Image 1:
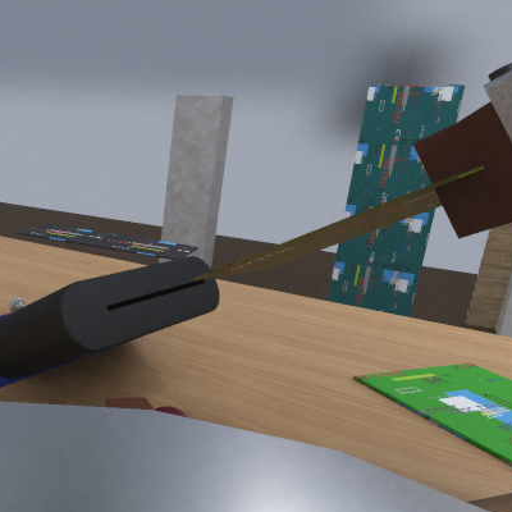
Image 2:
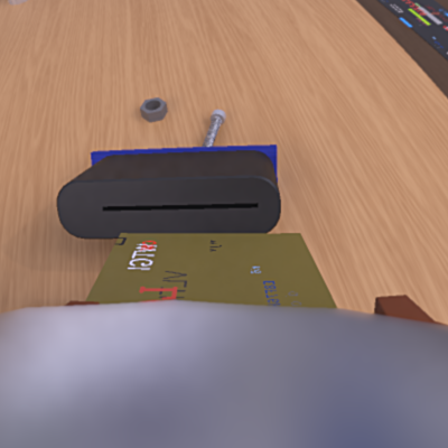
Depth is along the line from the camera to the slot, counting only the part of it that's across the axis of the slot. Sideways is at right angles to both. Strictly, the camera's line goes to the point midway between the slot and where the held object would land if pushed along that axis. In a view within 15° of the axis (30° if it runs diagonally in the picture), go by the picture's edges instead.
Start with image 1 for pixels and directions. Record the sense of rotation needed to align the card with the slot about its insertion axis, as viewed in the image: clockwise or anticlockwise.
anticlockwise
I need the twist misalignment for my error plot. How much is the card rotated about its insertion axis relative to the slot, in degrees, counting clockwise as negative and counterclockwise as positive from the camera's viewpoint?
-2.7°
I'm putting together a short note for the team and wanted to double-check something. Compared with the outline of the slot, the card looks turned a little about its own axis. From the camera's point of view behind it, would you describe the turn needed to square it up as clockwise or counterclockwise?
Counterclockwise
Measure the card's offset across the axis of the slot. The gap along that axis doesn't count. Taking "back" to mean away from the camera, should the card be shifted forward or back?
forward
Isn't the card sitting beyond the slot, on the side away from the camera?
Yes
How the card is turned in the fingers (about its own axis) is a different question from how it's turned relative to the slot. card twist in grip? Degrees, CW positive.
+2.7°
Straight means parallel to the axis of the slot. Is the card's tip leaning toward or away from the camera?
It's leaning toward the camera.
